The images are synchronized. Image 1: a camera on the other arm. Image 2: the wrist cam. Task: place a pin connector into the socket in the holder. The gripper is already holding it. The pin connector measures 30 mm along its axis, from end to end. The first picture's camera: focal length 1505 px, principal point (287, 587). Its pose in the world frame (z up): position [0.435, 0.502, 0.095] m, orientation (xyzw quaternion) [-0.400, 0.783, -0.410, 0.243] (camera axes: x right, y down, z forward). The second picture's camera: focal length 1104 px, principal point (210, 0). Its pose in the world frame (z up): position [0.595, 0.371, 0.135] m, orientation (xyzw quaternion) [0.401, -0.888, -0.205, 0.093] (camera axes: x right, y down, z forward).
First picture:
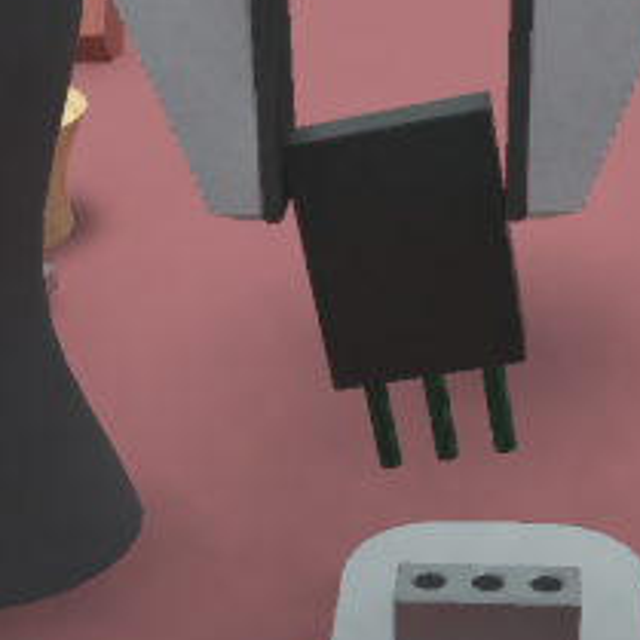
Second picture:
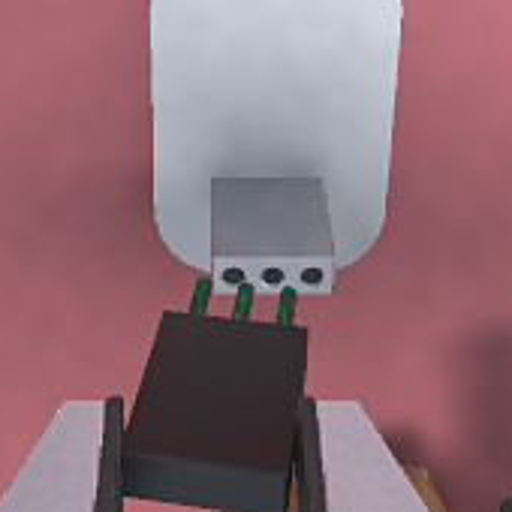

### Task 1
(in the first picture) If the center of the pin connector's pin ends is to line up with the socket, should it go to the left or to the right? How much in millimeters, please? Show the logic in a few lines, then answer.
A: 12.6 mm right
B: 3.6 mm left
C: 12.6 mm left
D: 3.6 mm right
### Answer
Leading end at (448, 456), socket at (487, 580)
Gap along the axis ≈ 9.0 mm
Pushed straight in, it lands at (447, 543)
Its miss has a component of 40.6 px to the left
Scale that way ≈ 11.26 px/mm
Offset = 40.6 / 11.26 = 3.6 mm
=> D

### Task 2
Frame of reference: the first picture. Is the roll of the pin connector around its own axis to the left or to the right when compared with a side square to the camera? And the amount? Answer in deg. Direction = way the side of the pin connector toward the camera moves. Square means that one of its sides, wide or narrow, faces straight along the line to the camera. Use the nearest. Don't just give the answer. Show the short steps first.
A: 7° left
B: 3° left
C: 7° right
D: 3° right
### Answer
Across its leading end, its midline runs from (381, 465) to (516, 446)
Square to the camera, that would run from (381, 469) to (515, 442)
So it's rolled about 7° to the left
=> A

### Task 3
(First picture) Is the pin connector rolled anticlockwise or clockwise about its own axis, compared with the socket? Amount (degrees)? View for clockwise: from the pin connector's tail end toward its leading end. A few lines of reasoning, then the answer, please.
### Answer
Across its leading end, its midline runs from (381, 465) to (516, 446)
Matched to the socket, that would run from (381, 465) to (516, 446)
So it's rolled about 0°
=> 0°

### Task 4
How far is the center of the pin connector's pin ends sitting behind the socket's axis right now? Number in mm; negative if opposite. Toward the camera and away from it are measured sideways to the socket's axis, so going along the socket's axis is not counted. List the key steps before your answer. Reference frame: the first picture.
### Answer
The first picture: leading end at (448, 456), socket at (487, 580)
The second picture: leading end at (246, 288), socket at (272, 277)
Let g be the gap along the axis, d the offset away from the first picture's camera, and s the offset to the right in the first picture
s ≈ -3.6 mm
In the first picture it looks 10.9 mm out along the axis: 0.84 g + 0.54 d + 0.01 s = 10.9
In the second picture it looks 1.0 mm out along the axis: 0.65 g - 0.76 d + 0.05 s = 1.0
Solving: g = 9.0 mm, d = 6.2 mm
=> 6.2
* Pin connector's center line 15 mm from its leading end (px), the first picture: (418, 295)
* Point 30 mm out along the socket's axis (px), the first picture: (495, 252)
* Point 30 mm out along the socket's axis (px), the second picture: (287, 468)
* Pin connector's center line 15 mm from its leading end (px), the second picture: (226, 377)
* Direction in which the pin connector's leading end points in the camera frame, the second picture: [0.17, -0.40, 0.90]
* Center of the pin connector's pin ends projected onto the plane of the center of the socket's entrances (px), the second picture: (244, 240)
